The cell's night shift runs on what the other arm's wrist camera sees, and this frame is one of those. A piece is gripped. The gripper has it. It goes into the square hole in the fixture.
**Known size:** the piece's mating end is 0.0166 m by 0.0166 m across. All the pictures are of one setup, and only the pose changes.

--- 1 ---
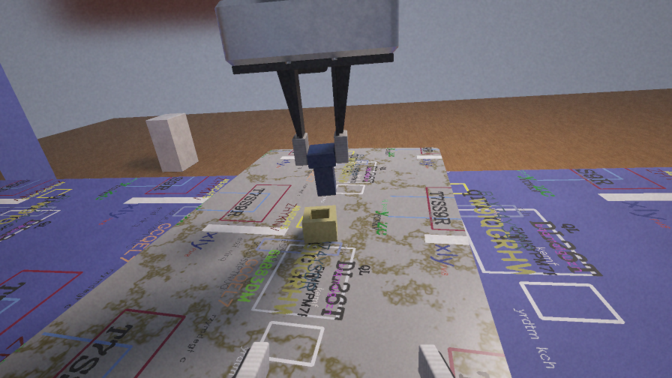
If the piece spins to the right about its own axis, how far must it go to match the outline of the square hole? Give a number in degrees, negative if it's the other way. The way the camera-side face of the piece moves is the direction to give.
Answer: +2

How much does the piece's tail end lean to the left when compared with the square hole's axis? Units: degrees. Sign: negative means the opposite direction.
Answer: +2

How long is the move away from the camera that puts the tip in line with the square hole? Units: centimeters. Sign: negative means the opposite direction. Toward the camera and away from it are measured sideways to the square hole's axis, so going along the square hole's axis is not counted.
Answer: -0.4

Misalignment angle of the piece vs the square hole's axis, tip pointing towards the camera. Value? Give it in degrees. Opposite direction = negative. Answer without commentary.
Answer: -4
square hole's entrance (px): [319, 213]

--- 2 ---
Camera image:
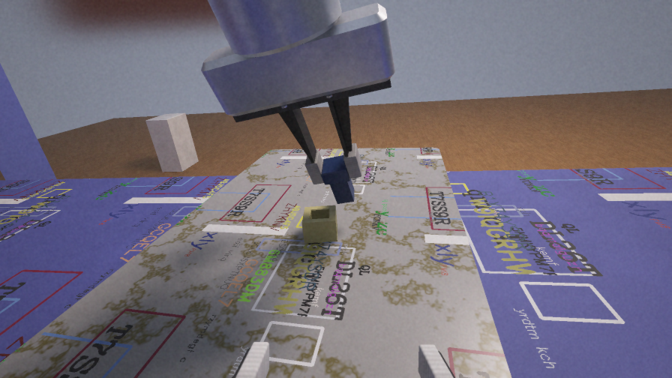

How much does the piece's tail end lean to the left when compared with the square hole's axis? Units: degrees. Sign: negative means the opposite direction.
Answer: +12

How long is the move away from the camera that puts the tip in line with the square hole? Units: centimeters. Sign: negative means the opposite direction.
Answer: -1.8

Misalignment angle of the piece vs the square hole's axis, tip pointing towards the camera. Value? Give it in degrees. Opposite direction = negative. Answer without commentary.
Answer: -17
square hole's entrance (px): [319, 213]

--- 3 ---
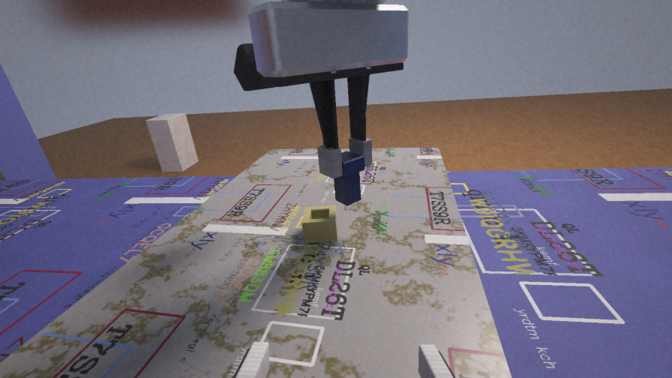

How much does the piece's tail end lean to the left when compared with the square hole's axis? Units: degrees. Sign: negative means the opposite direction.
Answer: 0

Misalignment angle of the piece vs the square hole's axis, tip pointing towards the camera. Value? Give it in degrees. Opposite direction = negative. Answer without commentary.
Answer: 0
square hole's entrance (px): [319, 213]

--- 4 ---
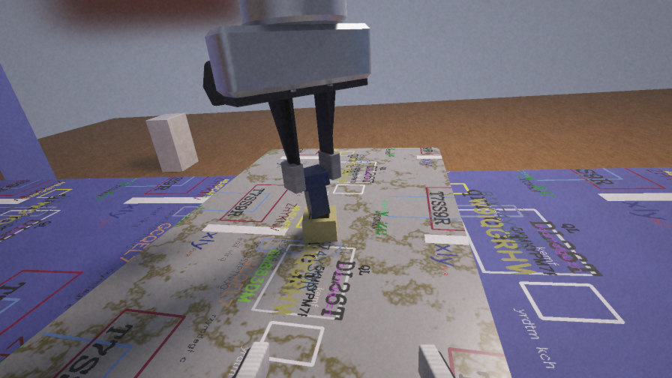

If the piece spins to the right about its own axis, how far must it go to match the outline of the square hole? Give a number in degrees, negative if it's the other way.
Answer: -22

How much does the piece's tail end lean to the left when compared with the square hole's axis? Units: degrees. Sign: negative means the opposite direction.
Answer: +4

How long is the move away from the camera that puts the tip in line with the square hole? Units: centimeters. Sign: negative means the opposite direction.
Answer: 0.0
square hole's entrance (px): [319, 213]

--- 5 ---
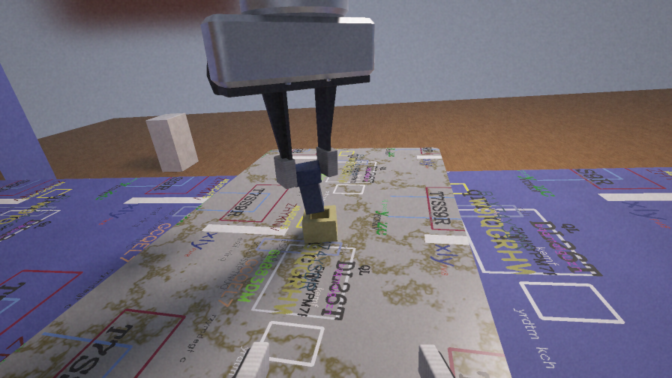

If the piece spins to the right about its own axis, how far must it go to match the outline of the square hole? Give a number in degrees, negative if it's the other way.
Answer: -3

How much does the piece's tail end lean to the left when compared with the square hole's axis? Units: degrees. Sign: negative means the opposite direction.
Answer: +6

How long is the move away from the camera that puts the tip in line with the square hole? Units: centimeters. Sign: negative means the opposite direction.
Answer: +0.2

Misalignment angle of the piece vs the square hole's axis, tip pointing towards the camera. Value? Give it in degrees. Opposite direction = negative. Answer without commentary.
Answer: +1
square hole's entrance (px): [319, 213]

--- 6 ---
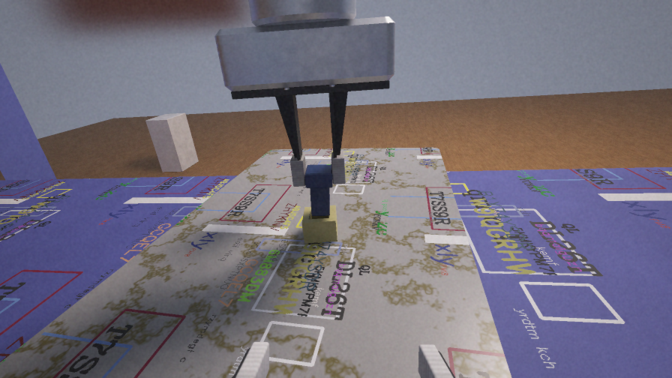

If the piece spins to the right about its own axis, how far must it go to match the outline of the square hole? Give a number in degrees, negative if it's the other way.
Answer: 0

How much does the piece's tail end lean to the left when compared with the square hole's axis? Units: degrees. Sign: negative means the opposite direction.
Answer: -3

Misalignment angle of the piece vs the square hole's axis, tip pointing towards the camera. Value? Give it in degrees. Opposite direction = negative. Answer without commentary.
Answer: 0
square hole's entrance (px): [319, 213]

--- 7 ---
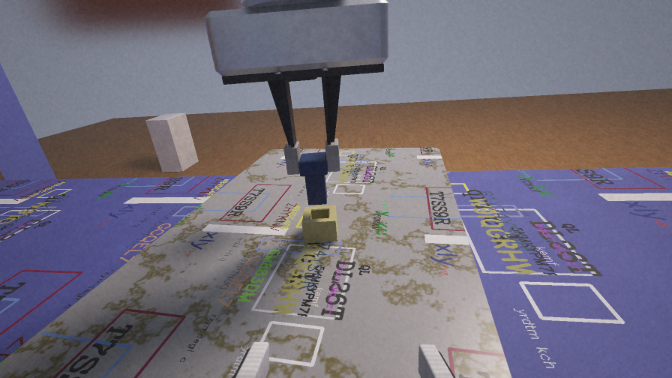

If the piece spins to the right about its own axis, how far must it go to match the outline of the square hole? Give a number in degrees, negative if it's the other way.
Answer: 0

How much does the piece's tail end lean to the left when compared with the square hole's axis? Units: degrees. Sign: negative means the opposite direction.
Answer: 0

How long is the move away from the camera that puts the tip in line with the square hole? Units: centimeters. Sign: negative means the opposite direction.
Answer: 0.0

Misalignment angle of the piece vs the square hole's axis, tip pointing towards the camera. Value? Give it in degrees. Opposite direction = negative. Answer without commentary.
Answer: 0
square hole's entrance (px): [319, 213]

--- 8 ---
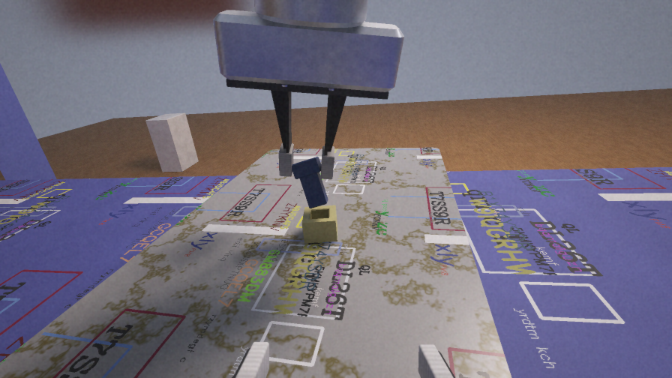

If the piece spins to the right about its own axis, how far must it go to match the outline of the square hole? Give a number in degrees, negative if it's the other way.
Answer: 0

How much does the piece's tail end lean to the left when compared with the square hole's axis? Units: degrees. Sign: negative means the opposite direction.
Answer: +11

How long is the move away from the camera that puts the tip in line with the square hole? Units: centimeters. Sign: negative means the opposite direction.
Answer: -0.2

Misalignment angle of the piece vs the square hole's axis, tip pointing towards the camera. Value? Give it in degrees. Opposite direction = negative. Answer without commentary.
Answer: +18
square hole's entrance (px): [319, 213]
